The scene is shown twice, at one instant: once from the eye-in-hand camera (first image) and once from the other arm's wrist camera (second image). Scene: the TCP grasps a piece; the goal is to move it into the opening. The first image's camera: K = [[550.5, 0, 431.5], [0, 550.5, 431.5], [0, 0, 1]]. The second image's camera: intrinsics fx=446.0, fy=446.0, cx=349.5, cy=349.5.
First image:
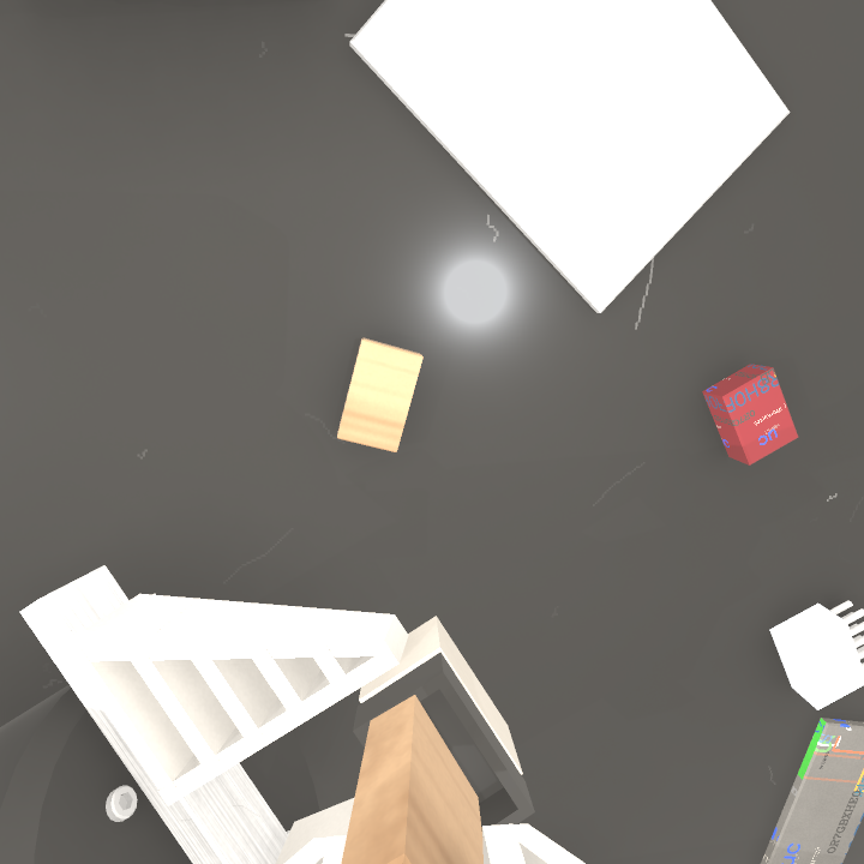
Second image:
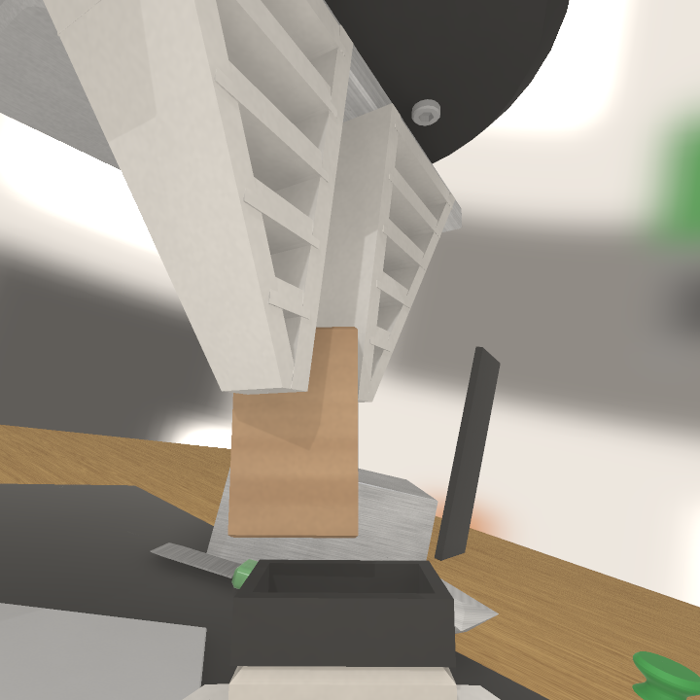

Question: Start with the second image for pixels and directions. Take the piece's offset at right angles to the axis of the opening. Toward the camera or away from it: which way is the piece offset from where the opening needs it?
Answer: Away
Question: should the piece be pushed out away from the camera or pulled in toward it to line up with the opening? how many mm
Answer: pulled in toward the camera, 0.8 mm
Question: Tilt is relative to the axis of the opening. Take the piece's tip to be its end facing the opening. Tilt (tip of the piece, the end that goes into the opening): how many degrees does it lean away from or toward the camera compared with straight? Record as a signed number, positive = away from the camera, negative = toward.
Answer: 2°
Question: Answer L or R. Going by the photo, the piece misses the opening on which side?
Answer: L
